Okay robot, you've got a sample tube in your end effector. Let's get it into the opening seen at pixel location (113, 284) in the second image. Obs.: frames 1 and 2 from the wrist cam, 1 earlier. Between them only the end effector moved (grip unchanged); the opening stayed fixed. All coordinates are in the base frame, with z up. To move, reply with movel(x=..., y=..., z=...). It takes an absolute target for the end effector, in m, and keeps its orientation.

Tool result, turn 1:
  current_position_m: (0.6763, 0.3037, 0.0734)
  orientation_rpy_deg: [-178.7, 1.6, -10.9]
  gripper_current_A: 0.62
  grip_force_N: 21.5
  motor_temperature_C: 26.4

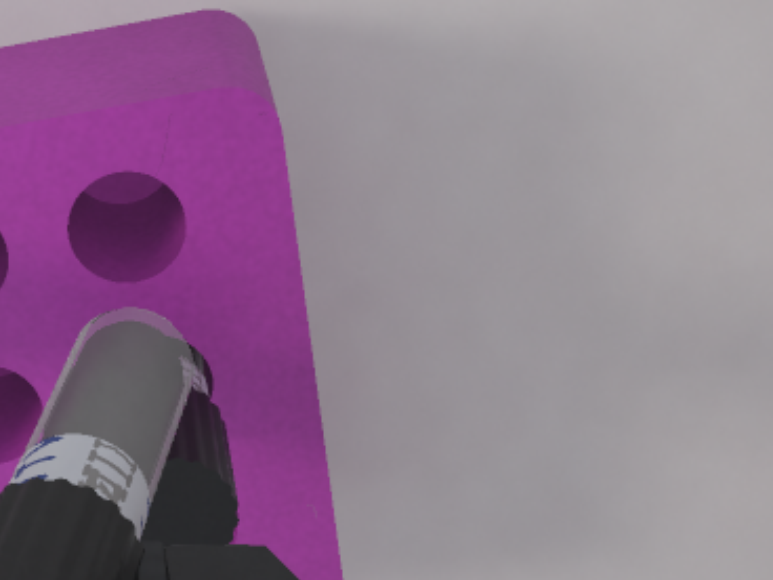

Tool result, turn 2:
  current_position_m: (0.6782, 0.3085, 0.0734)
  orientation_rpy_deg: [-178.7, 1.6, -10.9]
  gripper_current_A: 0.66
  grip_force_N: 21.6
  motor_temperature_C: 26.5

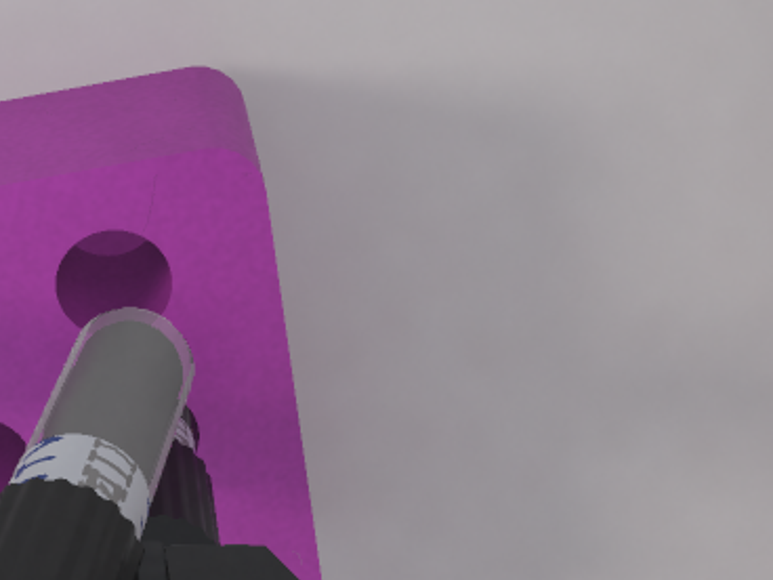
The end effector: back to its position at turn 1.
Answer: movel(x=0.6763, y=0.3037, z=0.0734)
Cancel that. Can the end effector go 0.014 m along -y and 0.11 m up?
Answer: movel(x=0.6782, y=0.2945, z=0.1834)
